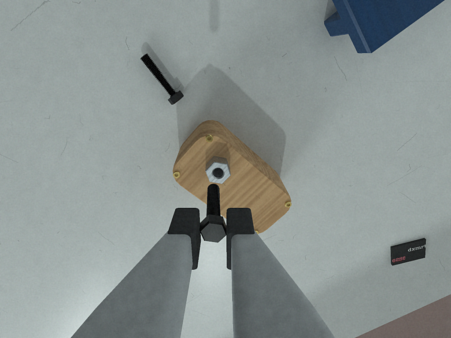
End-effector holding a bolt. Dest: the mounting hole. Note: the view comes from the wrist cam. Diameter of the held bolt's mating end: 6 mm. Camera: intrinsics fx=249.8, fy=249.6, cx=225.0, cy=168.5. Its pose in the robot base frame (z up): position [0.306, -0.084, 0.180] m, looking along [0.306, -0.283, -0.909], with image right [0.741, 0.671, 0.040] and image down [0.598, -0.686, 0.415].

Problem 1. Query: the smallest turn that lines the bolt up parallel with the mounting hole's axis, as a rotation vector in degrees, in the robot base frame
[0, 0, 0]
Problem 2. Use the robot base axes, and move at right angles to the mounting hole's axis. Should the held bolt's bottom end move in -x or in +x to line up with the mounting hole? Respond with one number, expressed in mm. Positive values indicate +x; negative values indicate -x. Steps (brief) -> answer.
Move right ≈ 2.6 mm, along [0.74, 0.67, 0.00]
Move away from the camera ≈ 4.6 mm, along [0.67, -0.74, 0.00]
x: 2.6 × 0.74 + 4.6 × 0.67 = 5.0 mm
Answer: 5.0
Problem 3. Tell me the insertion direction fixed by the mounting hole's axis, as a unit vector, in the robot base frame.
[0.00, 0.00, -1.00]
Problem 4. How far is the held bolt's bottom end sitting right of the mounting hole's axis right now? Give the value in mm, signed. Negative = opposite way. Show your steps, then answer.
Leading end at (213, 188), mounting hole at (218, 173)
Gap along the axis ≈ 27.0 mm
Pushed straight in, it lands at (213, 166)
Its miss has a component of 4.4 px left
Scale that way ≈ 1.68 px/mm
Offset = 4.4 / 1.68 = 2.6 mm
Answer: -2.6
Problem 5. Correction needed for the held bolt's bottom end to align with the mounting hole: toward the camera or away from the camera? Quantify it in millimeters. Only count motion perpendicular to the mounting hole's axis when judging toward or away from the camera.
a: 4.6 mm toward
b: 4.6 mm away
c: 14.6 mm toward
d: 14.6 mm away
b
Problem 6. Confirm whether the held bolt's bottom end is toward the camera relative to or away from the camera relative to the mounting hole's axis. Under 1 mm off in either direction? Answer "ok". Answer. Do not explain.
toward
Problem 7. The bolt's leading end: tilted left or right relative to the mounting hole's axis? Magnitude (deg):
0 degrees
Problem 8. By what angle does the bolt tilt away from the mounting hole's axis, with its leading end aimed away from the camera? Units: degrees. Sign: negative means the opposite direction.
0
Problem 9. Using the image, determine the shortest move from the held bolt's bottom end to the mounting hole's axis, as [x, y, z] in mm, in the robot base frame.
[5.0, -1.7, 0.0]
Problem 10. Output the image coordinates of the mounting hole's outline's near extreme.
(218, 168)
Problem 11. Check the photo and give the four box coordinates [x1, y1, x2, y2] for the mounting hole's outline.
[212, 168, 223, 178]
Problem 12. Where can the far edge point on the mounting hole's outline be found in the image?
(218, 178)
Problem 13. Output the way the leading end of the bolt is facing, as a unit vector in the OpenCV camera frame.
[-0.04, -0.41, 0.91]
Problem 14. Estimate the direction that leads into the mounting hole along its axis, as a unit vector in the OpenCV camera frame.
[-0.04, -0.41, 0.91]
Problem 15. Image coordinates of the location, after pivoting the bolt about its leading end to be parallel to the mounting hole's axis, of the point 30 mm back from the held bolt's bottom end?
(213, 226)
